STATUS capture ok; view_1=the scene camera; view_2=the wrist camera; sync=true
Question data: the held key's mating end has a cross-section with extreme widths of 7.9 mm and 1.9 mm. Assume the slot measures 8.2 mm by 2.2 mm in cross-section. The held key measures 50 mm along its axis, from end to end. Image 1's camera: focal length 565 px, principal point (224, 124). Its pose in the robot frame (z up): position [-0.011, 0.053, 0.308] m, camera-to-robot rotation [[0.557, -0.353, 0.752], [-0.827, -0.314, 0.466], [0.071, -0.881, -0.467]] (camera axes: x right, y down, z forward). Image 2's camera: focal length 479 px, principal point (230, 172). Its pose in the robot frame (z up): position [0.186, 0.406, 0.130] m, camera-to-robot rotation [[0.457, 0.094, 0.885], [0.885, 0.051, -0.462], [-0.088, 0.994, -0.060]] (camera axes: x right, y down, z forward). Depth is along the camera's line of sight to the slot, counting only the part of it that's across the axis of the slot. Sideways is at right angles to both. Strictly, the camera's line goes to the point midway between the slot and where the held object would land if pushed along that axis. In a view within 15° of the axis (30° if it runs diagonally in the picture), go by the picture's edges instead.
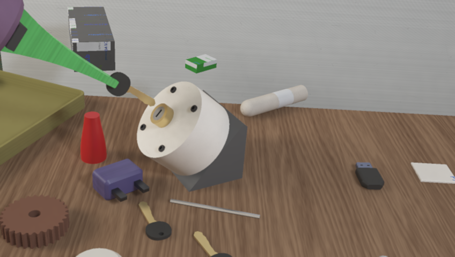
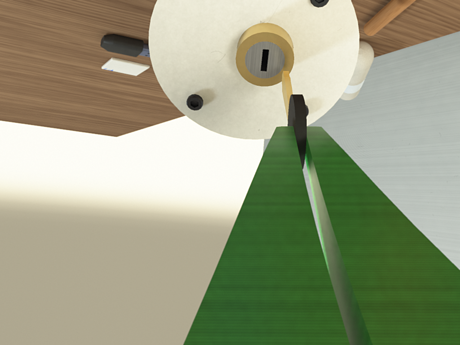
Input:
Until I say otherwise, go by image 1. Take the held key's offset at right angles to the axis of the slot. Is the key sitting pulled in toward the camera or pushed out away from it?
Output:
Pushed out away from the camera, 6.9 mm.
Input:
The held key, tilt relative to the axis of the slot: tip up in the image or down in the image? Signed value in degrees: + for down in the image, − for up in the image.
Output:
-5
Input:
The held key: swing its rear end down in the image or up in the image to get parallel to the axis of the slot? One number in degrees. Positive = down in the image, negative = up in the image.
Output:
-5
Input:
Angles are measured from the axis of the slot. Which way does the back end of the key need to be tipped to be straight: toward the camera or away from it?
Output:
The back end needs to be tipped toward the camera.
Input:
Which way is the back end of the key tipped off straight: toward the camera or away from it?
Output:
The back end is tipped away from the camera.
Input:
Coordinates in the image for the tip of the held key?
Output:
(154, 104)
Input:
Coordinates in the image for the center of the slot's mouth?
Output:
(158, 113)
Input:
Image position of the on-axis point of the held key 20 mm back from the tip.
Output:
(136, 94)
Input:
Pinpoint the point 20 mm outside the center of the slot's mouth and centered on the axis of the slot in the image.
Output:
(143, 102)
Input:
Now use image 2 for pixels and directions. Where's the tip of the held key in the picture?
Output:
(284, 77)
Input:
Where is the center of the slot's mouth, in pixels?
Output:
(264, 60)
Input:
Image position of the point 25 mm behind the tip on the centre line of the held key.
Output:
(291, 108)
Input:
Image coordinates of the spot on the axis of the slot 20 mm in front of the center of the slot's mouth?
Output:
(263, 87)
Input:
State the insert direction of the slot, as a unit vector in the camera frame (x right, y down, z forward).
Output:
[0.07, -0.62, 0.78]
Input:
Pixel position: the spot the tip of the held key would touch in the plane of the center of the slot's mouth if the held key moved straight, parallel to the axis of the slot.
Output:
(284, 71)
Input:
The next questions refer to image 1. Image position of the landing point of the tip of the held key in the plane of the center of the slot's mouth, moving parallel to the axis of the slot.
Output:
(157, 106)
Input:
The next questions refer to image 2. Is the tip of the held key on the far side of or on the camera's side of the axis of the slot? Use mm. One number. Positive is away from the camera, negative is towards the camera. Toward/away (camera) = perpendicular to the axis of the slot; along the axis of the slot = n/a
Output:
+4.4
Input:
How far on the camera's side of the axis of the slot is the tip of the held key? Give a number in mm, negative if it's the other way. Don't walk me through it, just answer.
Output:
-4.4
